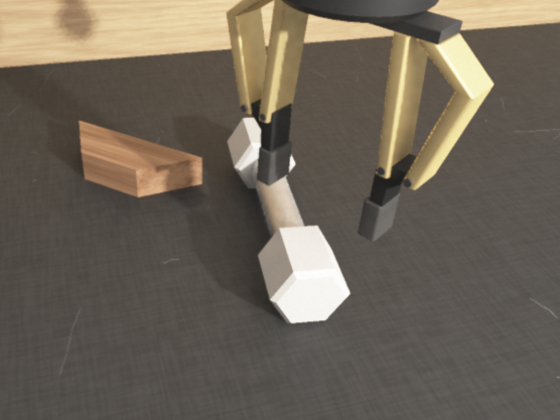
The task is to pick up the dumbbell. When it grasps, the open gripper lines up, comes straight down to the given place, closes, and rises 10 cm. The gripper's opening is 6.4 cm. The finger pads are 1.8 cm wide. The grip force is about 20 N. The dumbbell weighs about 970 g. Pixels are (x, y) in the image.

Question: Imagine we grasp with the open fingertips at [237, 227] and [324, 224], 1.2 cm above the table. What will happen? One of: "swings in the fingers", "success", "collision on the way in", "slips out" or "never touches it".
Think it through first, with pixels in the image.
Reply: Way in: clear.
The fingers overlap it by 2.1 cm from their tips.
Width at the pads: 2.4 cm
Once gripped, the pads press on it head-on.
Weight: about 970 g
Center of mass: [278, 204], 1.3 cm horizontally from the middle of where it's gripped
The pads can hold that.
Answer: success
